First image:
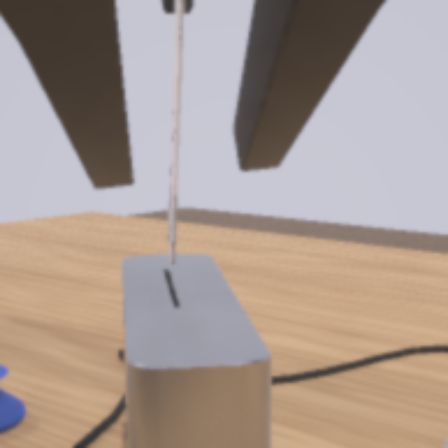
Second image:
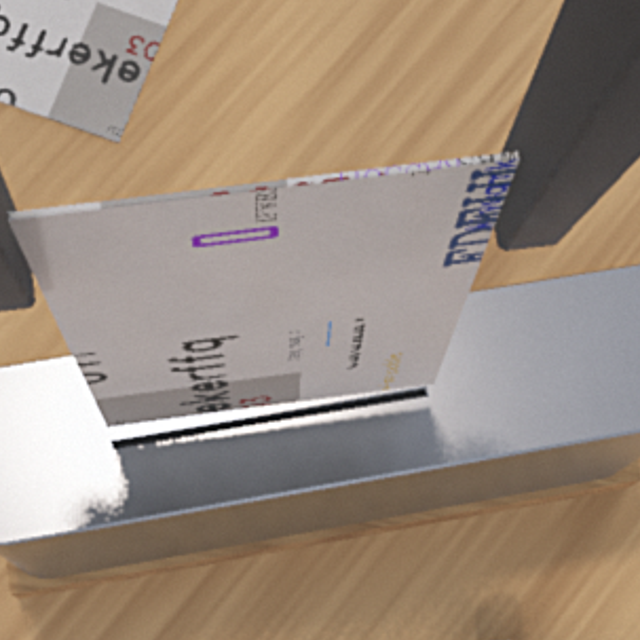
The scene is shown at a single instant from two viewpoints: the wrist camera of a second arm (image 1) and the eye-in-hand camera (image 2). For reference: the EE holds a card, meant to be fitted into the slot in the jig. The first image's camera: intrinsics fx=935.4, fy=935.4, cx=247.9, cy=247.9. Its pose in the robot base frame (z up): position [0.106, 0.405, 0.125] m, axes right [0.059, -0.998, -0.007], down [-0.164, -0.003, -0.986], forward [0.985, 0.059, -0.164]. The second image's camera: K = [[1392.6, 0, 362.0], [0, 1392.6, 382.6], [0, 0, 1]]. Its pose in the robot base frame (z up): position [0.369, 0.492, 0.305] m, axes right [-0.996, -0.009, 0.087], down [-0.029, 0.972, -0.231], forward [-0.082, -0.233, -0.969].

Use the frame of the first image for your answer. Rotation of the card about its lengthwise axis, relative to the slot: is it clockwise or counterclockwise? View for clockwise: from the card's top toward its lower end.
clockwise
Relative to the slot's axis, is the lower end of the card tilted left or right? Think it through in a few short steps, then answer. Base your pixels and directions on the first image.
Lower end at (170, 249)
50 mm back along its center line: (177, 70)
If it were straight, that would be at (167, 69)
The difference has a component of 10.0 px right
At about 3.66 px/mm, that's 10.0 / 3.66 = 2.7 mm
Its top leans asin(2.7 / 50) = 3° that way, so its lower end points left
So: left
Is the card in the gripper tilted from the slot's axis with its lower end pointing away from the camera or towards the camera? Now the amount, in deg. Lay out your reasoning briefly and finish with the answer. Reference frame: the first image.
If it were straight, the card would be seen about 81° from end-on
It's seen about 82° from end-on
Its top leans 82 - 81 = 1° away from the camera, so its lower end points towards the camera
So: towards, 1°
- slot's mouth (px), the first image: (171, 286)
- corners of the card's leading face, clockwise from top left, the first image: (167, 238), (170, 238), (174, 264), (171, 264)
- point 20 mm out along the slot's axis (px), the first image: (169, 216)
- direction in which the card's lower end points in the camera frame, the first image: [-0.05, 0.99, 0.14]
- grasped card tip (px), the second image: (271, 403)
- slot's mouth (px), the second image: (271, 417)
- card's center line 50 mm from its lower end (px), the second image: (270, 300)
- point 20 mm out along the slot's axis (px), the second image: (274, 391)
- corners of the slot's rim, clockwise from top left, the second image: (116, 439), (420, 388), (422, 396), (117, 448)
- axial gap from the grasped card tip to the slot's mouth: 10.4 mm
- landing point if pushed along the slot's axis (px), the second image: (270, 416)
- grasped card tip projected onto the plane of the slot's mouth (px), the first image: (171, 286)
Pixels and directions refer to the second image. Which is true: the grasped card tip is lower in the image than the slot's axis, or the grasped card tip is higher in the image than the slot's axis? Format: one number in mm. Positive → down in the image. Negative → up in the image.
-0.1
